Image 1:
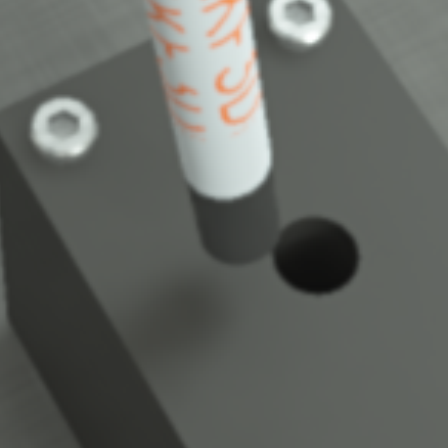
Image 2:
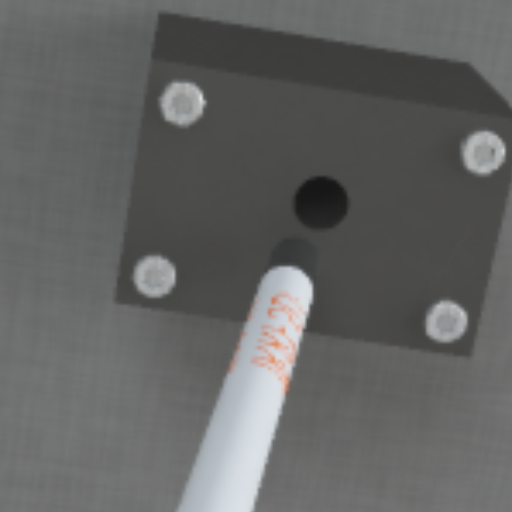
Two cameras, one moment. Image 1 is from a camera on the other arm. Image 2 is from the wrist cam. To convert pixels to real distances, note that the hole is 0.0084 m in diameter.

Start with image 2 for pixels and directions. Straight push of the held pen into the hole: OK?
No. Swing the held pen's tail end 11° to the right and 2° nearer to the camera, pivoting on its leading end. Shift the held pen 5 mm to the right and 6 mm nearer to the camera. Then push it straight in.
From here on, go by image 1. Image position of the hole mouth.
(315, 255)
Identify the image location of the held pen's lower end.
(240, 235)
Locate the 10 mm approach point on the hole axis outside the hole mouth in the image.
(328, 208)
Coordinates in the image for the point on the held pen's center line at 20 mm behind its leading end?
(217, 112)
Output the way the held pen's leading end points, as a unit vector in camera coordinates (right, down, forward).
[0.19, 0.45, 0.87]
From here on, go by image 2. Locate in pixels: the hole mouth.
(320, 203)
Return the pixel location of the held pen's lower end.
(296, 258)
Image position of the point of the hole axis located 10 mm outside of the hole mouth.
(325, 221)
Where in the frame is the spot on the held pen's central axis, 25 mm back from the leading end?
(274, 326)
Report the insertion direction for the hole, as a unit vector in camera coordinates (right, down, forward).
[-0.02, -0.32, 0.95]
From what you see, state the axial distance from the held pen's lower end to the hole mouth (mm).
7 mm
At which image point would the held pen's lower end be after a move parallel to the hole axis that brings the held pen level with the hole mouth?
(294, 246)
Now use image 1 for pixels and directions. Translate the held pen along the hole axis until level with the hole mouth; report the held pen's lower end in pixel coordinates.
(235, 265)
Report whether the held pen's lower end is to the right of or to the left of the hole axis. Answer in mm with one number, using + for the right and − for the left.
-7
